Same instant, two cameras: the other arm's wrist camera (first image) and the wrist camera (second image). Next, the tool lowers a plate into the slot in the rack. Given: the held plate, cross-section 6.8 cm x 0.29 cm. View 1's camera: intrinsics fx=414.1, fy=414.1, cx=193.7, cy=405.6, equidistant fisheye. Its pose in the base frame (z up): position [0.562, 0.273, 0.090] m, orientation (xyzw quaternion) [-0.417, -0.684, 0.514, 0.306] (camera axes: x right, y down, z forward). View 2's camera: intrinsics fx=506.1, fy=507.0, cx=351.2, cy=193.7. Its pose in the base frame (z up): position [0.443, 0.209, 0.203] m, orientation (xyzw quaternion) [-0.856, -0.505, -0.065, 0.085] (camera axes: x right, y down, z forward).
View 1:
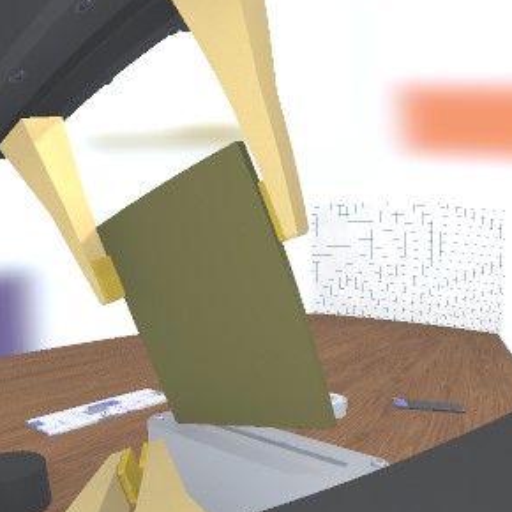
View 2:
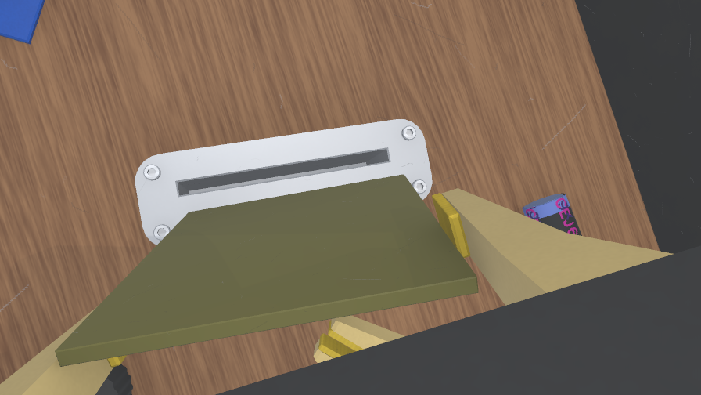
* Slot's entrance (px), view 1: (259, 437)
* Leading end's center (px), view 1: (244, 424)
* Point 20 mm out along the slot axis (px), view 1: (261, 382)
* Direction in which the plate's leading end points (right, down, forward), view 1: [0.35, 0.88, 0.32]
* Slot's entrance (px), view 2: (287, 171)
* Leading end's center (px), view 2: (297, 197)
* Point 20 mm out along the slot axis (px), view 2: (292, 162)
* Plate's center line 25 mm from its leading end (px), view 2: (291, 220)
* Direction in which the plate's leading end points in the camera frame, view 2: [-0.05, -0.24, 0.97]
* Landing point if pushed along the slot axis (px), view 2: (295, 199)
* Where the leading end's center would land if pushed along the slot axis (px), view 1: (244, 445)

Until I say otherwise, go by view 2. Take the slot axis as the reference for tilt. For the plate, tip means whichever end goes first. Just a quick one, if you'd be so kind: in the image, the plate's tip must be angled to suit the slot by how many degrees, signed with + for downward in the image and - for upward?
+18.6°

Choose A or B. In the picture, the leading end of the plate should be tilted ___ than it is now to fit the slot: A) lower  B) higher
A

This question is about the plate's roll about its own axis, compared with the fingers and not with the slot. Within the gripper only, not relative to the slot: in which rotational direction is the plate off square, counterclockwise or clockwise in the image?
Clockwise

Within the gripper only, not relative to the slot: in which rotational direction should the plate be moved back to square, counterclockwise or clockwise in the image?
Counterclockwise

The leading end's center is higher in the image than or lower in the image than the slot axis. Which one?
Lower

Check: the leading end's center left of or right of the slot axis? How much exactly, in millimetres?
2.5 mm right

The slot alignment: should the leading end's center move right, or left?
Left

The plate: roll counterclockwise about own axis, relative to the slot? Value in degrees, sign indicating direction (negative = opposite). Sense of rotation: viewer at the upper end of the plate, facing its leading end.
1.3

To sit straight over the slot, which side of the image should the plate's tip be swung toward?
Left

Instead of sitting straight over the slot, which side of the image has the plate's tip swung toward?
Right

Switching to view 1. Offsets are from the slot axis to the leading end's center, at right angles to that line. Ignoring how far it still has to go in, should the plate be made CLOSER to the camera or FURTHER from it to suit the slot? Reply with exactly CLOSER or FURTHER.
FURTHER
